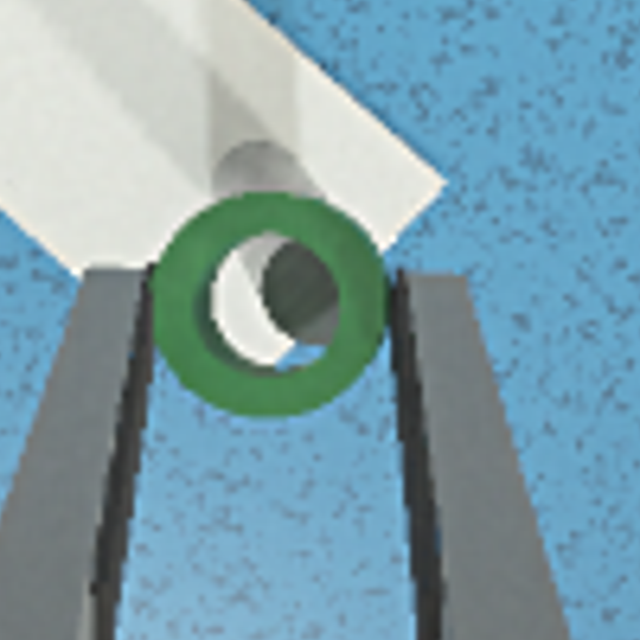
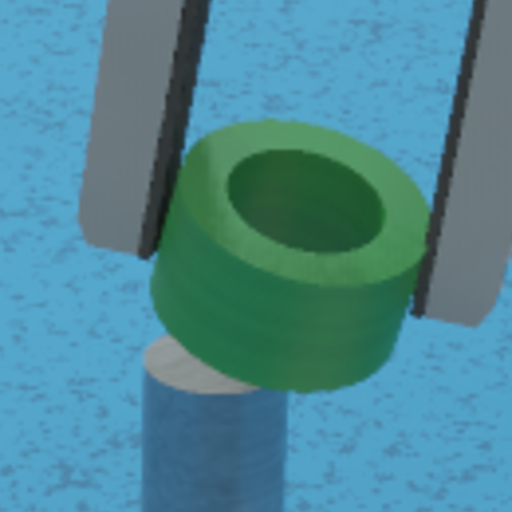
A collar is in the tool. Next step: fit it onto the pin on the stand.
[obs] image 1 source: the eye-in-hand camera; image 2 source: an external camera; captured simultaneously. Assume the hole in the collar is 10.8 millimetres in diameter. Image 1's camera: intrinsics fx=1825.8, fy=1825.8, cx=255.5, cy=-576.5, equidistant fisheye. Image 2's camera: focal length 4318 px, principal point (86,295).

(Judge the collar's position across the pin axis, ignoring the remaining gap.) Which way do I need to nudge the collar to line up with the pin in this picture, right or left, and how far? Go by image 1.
Right, 4 mm
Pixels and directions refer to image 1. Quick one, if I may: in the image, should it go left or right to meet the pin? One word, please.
right
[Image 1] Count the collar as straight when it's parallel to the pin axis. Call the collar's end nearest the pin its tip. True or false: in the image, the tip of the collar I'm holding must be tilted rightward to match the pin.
False
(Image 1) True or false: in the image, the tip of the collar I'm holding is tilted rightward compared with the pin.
True
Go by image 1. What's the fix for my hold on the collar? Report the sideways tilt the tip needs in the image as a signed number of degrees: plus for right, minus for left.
-13.3°
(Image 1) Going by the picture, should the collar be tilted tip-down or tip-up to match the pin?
tip-up
